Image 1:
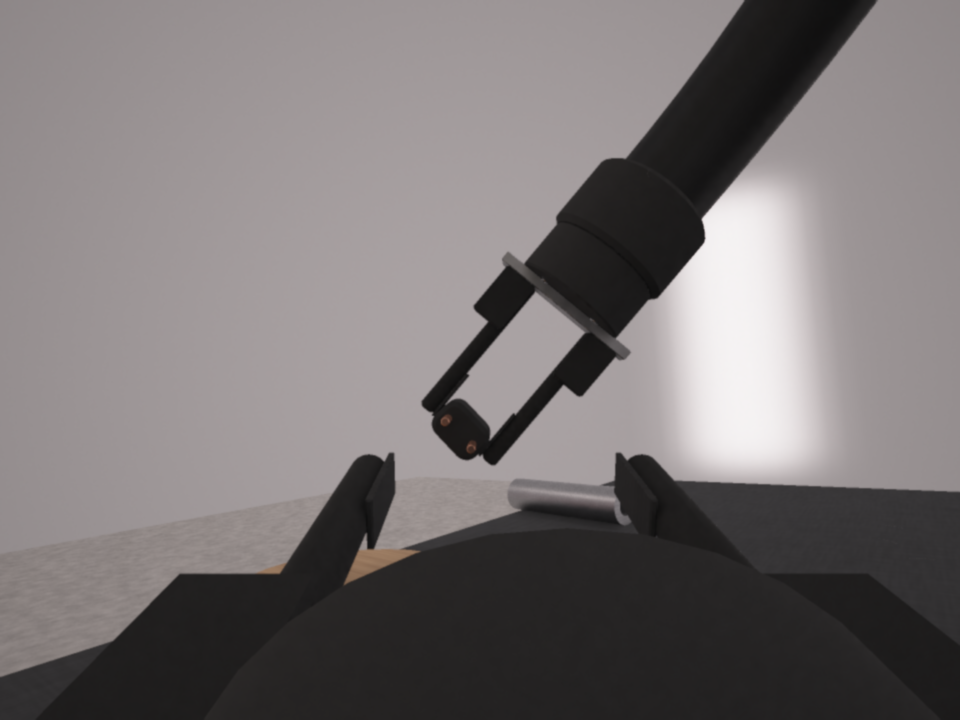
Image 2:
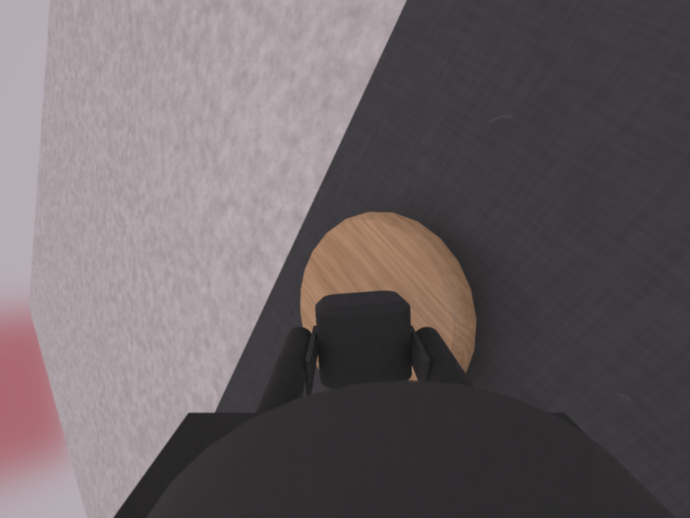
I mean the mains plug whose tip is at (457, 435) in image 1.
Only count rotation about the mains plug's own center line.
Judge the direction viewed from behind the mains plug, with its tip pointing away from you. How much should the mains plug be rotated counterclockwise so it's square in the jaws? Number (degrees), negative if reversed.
-6
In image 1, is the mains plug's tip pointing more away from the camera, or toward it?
toward
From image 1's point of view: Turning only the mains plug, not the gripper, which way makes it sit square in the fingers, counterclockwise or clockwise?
counterclockwise
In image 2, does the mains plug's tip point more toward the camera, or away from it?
away
